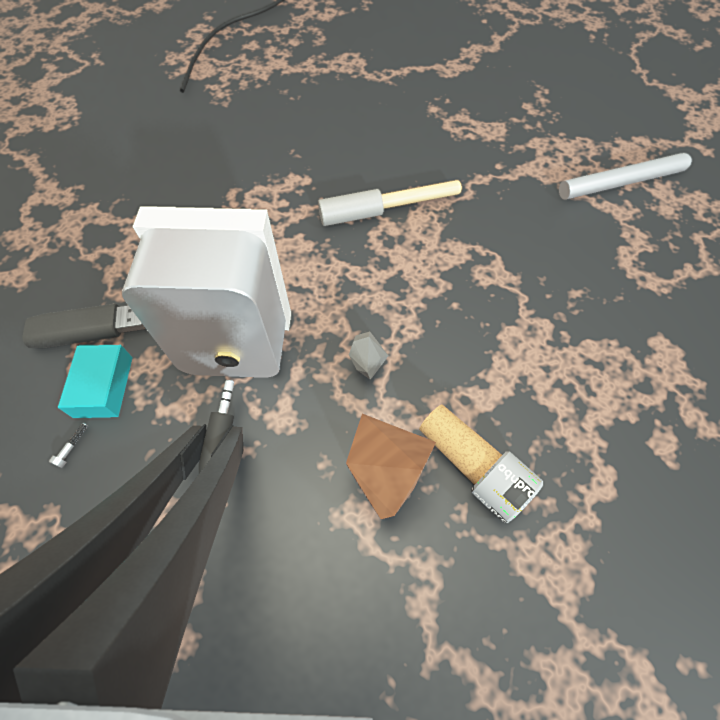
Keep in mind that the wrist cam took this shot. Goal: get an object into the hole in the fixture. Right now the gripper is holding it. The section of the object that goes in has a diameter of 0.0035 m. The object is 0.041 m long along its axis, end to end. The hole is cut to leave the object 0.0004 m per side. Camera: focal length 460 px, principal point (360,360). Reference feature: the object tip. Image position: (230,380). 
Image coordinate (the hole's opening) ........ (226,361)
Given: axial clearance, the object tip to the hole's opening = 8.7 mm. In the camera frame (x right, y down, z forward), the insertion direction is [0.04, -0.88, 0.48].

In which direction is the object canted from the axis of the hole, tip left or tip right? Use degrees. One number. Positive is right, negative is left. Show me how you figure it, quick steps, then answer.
Tip at (230,380)
20 mm back along its center line: (219,429)
If it were straight, that would be at (220,427)
The difference has a component of 1.3 px left
At about 2.68 px/mm, that's 1.3 / 2.68 = 0.5 mm
Its rear end leans asin(0.5 / 20) = 1° that way, so its tip points right
Answer: +1
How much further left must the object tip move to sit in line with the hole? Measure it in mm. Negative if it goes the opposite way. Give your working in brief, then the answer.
Tip at (230,380), hole at (226,361)
Gap along the axis ≈ 8.7 mm
Pushed straight in, it lands at (233,361)
Its miss has a component of 6.9 px right
Scale that way ≈ 2.51 px/mm
Offset = 6.9 / 2.51 = 2.7 mm
Answer: +2.7
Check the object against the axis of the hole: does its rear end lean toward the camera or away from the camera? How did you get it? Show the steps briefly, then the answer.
Tip at (230,380)
20 mm back along its center line: (219,429)
If it were straight, that would be at (220,427)
The difference has a component of 3.2 px away from the camera
At about 0.84 px/mm, that's 3.2 / 0.84 = 3.8 mm
Its rear end leans asin(3.8 / 20) = 11° that way, so its tip points toward the camera
Answer: Away
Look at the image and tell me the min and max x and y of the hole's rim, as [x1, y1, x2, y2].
[221, 358, 232, 363]
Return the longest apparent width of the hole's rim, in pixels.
11
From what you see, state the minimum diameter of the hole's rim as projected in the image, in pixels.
5
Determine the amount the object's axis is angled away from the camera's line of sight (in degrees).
77
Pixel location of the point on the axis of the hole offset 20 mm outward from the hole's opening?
(217,406)
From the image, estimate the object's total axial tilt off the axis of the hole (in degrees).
11
